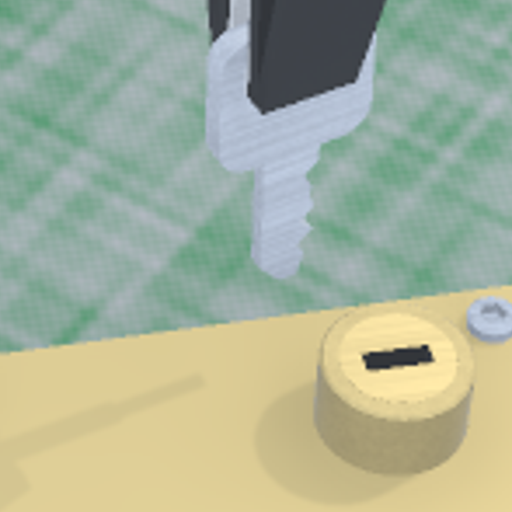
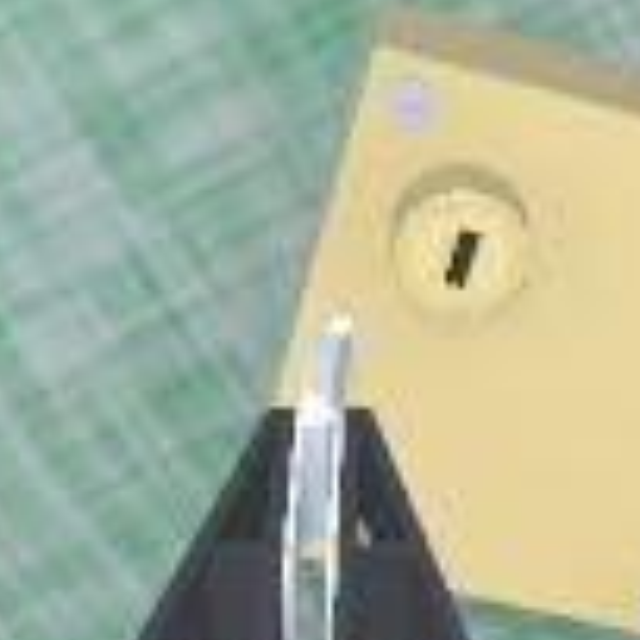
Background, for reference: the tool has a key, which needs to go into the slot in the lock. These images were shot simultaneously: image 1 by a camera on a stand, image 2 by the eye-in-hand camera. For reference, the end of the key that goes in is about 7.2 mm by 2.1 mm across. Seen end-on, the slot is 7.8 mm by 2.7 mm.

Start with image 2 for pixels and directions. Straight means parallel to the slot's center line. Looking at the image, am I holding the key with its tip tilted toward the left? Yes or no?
No
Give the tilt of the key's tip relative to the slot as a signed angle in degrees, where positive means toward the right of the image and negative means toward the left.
+3°
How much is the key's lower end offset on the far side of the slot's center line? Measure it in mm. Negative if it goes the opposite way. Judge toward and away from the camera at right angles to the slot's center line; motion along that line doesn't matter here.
6.4
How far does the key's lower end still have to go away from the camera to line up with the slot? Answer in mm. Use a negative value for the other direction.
-6.4
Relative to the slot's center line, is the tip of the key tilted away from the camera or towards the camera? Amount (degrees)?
towards, 1°
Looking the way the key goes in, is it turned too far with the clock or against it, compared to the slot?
Against it
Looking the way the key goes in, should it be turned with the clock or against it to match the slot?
With it
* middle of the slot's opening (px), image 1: (397, 358)
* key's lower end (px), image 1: (283, 271)
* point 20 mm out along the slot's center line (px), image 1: (414, 238)
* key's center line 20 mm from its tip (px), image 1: (288, 144)
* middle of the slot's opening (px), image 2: (462, 258)
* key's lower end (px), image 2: (344, 317)
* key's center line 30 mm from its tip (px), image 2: (323, 438)
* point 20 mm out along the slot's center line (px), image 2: (468, 328)
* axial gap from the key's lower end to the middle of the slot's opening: 3.1 mm
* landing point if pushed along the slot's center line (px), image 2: (344, 306)
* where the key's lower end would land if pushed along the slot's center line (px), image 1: (281, 289)
